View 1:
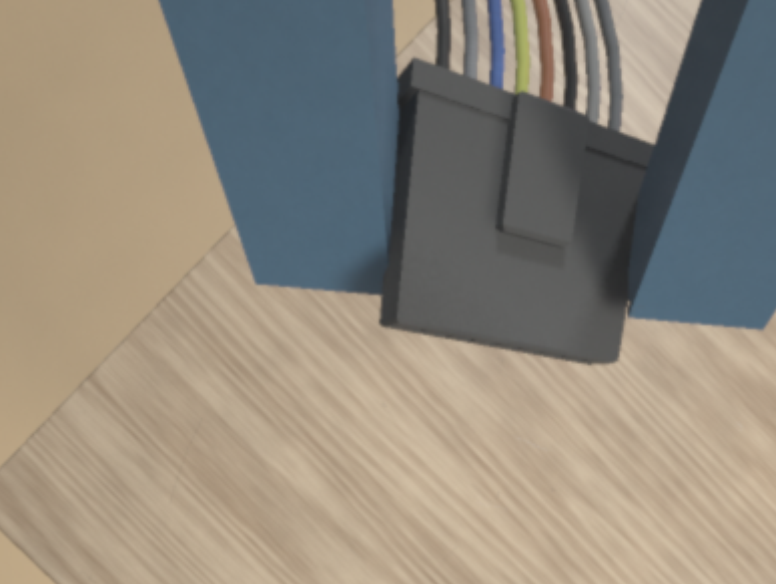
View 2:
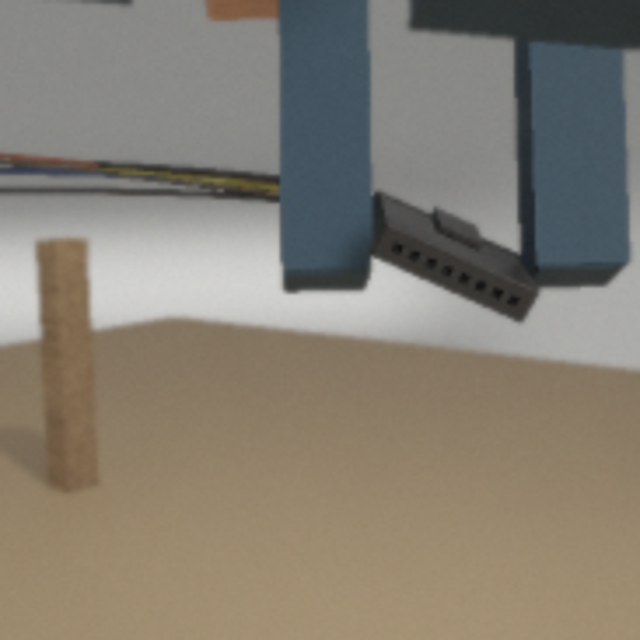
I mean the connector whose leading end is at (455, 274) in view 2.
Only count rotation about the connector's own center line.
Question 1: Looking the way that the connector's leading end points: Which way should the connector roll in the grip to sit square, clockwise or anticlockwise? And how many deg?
Clockwise, 25°
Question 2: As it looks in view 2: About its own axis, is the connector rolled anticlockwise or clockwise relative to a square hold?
Clockwise
